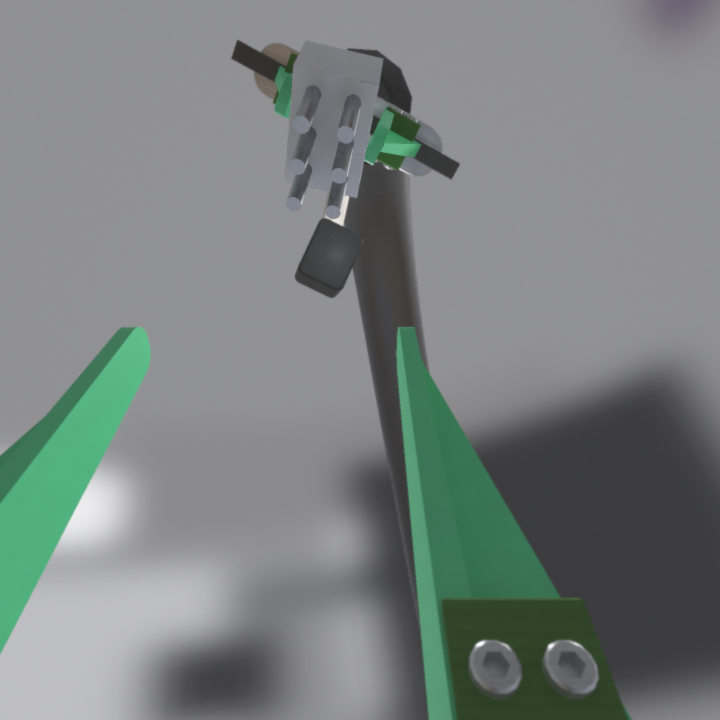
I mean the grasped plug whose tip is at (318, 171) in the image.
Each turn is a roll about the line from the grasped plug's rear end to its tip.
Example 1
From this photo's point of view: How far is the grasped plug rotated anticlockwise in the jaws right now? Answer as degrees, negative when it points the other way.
14
